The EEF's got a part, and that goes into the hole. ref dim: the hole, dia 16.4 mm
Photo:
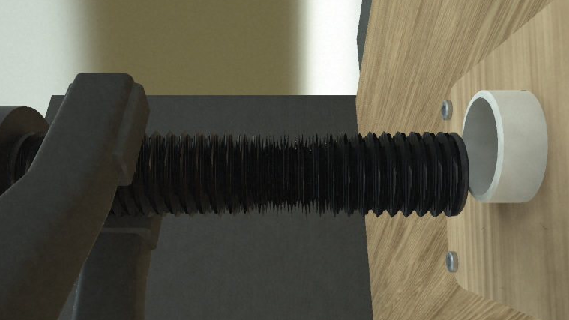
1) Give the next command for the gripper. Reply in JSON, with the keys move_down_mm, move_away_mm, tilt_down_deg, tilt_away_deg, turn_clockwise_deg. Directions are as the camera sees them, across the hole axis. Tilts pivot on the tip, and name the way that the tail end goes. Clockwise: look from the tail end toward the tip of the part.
{"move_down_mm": -4.8, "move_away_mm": -8.3, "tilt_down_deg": 0, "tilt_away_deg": 0, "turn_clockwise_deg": 0}
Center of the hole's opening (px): (478, 146)
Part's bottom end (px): (455, 174)
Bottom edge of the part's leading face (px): (455, 213)
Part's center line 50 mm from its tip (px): (183, 174)
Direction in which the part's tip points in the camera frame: [1.00, 0.00, 0.00]
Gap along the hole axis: 0.12 cm
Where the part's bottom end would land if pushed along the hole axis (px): (462, 174)
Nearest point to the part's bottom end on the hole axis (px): (471, 146)
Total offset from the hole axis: 0.96 cm
